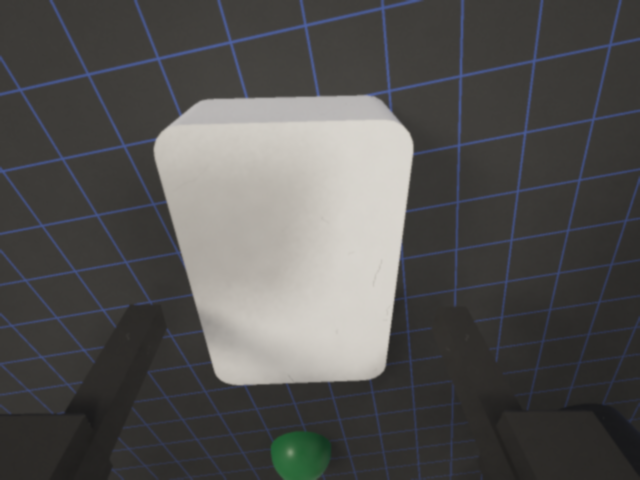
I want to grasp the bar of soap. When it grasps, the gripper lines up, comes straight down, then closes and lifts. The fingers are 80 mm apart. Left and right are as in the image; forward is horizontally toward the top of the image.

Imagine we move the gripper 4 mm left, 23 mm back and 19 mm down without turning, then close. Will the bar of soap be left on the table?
No.
